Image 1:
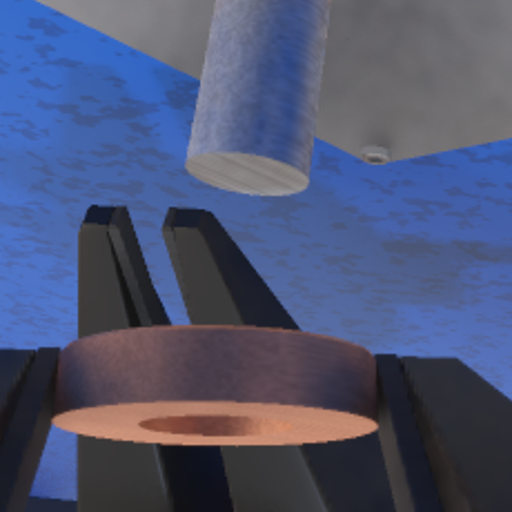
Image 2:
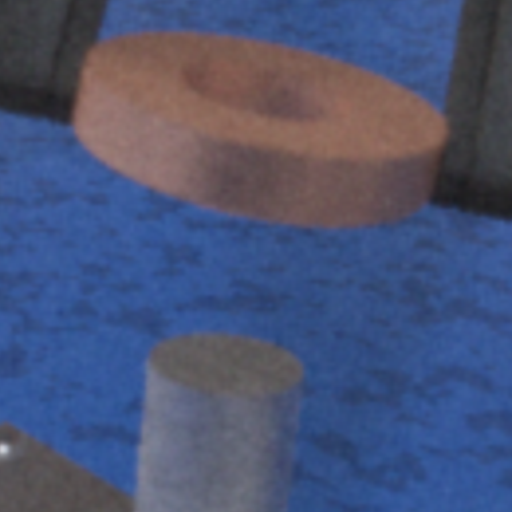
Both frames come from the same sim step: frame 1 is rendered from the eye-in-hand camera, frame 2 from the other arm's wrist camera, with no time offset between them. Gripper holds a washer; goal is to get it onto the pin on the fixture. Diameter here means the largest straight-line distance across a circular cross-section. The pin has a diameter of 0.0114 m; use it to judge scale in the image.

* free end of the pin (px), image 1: [246, 174]
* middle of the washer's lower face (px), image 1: [218, 356]
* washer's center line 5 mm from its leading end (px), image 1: [215, 424]
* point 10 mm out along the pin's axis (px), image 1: [229, 288]
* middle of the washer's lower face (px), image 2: [248, 157]
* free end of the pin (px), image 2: [225, 363]
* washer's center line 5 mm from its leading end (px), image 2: [264, 92]
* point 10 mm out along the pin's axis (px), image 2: [238, 239]
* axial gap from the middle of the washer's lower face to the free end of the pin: 16 mm
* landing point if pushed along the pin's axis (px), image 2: [227, 355]
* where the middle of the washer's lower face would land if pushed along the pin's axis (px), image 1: [247, 169]

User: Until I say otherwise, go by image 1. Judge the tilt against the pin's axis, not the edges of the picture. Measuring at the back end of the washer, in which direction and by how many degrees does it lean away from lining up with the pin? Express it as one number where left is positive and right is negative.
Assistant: -7.1°

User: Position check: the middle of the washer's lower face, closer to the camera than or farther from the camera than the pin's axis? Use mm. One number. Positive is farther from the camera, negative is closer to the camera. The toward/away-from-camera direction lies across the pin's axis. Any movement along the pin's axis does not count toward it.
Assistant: -2

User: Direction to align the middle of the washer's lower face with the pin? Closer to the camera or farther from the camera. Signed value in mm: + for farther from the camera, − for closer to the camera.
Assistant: 2
